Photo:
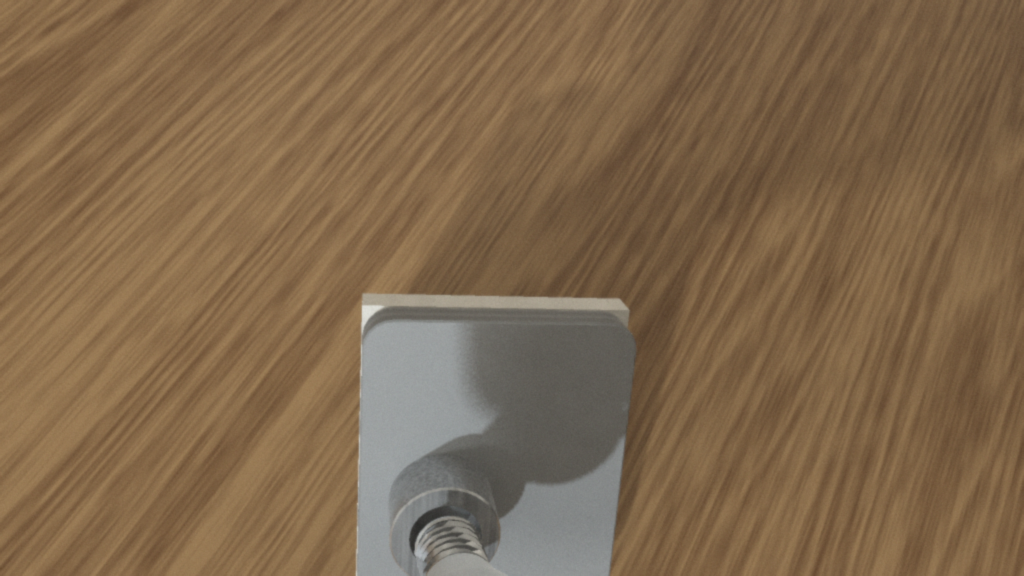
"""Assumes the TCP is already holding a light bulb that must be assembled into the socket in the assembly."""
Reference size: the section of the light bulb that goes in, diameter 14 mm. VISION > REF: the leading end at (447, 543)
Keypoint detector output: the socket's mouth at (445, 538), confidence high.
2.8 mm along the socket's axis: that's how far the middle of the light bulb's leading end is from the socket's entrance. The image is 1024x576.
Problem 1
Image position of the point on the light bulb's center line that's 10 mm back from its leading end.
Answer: (455, 572)
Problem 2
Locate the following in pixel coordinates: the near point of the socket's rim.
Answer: (441, 506)
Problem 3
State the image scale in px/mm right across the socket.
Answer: 4.8
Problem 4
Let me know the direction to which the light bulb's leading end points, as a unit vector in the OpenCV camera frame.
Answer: [-0.23, -0.30, 0.93]
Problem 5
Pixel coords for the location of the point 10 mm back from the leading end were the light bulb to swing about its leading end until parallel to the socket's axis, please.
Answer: (451, 572)
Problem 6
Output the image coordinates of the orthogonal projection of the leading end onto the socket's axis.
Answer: (446, 545)
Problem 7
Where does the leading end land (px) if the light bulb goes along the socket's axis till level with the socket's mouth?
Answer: (446, 535)
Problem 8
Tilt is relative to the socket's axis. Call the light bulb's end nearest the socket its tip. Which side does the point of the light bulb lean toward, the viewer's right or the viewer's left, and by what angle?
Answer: The viewer's left, 4.5°
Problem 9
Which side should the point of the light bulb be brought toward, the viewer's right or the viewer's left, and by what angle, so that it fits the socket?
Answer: The viewer's right, 4.5°
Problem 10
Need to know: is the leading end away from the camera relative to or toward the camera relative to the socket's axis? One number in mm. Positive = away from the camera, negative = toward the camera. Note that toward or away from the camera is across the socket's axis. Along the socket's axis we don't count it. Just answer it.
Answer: -1
